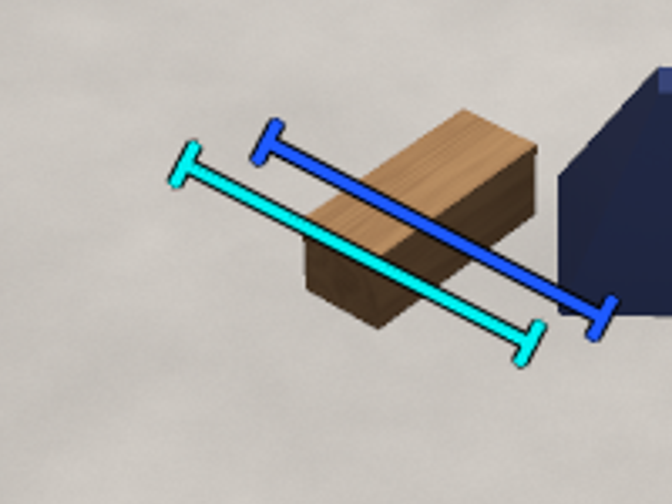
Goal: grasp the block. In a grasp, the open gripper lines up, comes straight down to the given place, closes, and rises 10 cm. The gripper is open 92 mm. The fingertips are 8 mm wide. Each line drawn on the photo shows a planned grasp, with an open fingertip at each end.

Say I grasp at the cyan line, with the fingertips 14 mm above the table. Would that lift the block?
Yes.
